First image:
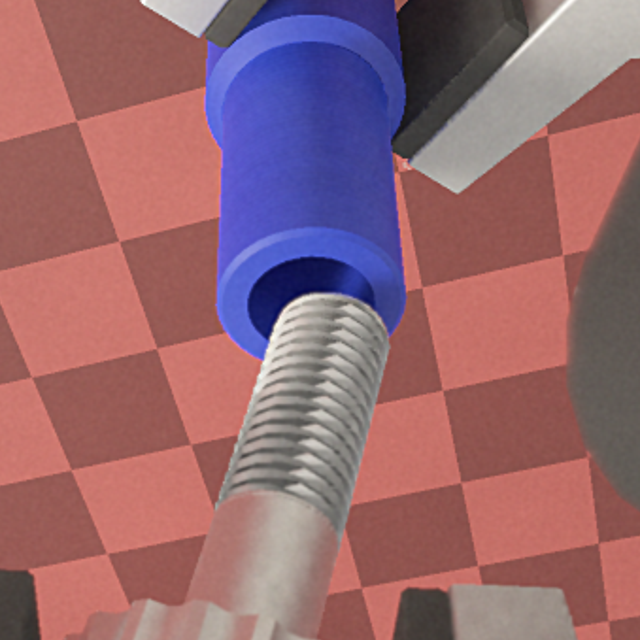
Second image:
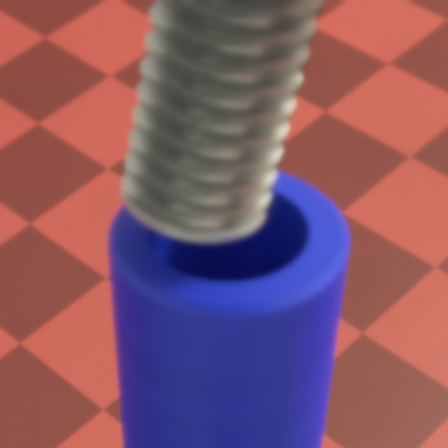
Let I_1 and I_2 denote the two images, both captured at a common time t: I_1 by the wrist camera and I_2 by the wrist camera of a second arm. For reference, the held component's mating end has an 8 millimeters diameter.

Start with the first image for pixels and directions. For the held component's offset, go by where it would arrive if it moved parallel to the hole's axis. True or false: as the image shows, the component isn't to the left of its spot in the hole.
True

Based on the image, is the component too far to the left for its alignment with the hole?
No

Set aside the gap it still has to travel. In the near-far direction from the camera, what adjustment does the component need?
Move it nearer the camera.

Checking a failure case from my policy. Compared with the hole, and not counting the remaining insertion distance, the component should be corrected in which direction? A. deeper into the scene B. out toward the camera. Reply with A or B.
B

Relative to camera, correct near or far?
Near

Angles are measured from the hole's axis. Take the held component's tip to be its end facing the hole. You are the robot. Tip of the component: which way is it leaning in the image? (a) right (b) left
a

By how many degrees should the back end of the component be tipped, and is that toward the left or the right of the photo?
12°, toward the right.
